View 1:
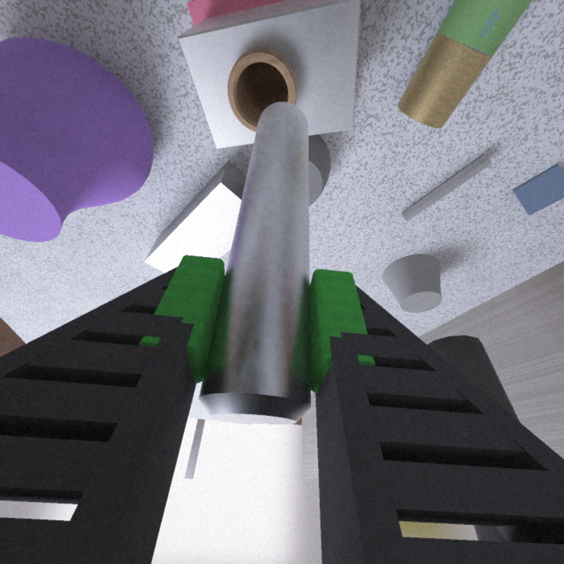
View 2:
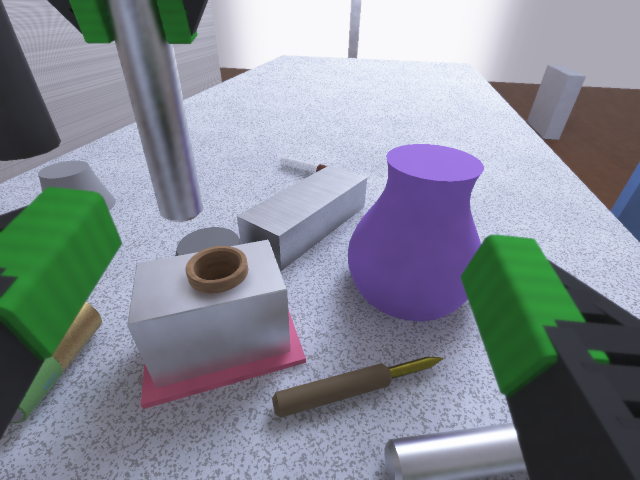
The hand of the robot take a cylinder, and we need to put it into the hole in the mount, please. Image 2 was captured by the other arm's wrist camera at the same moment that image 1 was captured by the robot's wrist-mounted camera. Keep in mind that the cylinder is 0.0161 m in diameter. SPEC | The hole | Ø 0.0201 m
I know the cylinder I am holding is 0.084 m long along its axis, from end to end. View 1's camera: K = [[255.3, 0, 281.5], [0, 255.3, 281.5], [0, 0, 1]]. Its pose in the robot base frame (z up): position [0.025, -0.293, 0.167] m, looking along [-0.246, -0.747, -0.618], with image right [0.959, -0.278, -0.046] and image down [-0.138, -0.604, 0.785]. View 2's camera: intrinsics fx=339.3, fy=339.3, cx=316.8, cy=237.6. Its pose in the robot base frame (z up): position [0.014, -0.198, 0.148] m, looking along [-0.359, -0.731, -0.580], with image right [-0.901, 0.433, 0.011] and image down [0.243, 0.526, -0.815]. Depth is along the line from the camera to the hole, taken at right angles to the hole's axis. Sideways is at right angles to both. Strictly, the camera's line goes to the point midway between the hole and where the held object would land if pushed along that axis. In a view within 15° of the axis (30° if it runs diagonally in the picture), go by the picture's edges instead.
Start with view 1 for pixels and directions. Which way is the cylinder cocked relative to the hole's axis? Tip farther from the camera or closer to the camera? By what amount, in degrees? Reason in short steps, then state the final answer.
Tip at (283, 127)
50 mm back along its center line: (271, 242)
If it were straight, that would be at (272, 229)
The difference has a component of 13.9 px farther from the camera
At about 3.65 px/mm, that's 13.9 / 3.65 = 3.8 mm
Its rear end leans asin(3.8 / 50) = 4° that way, so its tip points closer to the camera
=> closer, 4°
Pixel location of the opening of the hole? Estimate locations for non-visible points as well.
(262, 96)
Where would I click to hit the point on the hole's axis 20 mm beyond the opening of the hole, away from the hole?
(256, 117)
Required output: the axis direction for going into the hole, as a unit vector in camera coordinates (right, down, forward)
[0.05, -0.78, 0.62]
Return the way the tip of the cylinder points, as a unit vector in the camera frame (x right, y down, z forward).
[0.05, -0.83, 0.56]
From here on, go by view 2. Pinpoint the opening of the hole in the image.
(216, 263)
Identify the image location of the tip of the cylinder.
(183, 214)
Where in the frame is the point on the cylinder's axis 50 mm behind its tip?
(152, 76)
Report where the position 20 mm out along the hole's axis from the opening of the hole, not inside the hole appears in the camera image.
(208, 225)
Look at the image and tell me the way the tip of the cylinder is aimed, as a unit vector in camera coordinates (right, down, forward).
[-0.01, 0.86, 0.52]
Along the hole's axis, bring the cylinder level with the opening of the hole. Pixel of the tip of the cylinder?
(195, 263)
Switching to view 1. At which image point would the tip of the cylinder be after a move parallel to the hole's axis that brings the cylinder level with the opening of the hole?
(286, 100)
